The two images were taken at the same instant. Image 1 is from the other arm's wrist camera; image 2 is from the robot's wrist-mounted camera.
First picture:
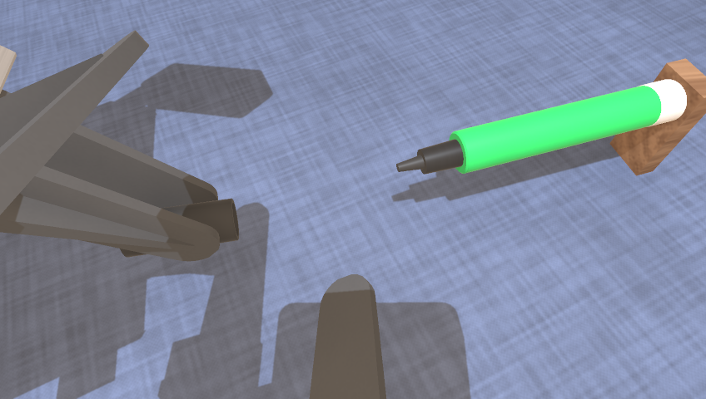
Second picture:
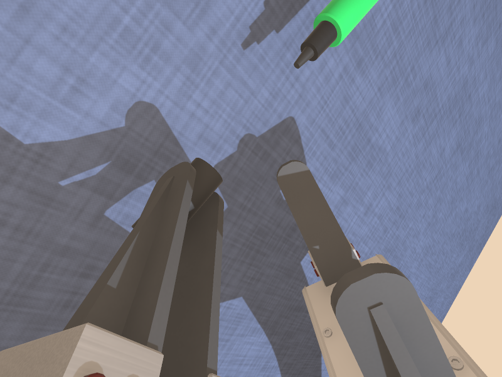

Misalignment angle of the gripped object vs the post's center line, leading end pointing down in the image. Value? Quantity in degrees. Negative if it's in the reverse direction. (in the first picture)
+6
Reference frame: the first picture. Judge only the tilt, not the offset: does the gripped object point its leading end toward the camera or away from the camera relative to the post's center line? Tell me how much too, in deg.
away, 3°
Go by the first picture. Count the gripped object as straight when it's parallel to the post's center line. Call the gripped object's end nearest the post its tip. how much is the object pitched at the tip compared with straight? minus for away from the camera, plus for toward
-3°
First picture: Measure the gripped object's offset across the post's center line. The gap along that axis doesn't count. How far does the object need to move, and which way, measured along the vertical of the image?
3.6 mm toward the top
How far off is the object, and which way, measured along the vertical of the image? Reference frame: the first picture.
3.6 mm toward the bottom
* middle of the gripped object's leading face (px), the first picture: [235, 219]
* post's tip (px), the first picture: [397, 167]
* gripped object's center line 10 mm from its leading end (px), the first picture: [205, 223]
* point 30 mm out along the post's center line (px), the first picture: [316, 188]
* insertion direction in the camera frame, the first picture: [0.96, -0.25, 0.12]
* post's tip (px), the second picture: [296, 65]
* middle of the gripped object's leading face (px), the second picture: [209, 169]
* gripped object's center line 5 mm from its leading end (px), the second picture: [201, 178]
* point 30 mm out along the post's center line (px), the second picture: [253, 113]
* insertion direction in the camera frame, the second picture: [0.64, -0.75, 0.18]
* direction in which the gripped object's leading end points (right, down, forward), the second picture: [0.61, -0.74, 0.29]
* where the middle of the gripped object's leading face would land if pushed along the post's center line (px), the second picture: [297, 72]
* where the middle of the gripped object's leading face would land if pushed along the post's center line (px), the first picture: [400, 177]
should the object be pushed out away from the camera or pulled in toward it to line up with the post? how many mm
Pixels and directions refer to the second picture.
pulled in toward the camera, 3.0 mm
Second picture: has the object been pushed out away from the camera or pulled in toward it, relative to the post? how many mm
pushed out away from the camera, 3.0 mm
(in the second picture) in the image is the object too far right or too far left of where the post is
too far right
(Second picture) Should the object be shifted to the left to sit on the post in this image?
Yes
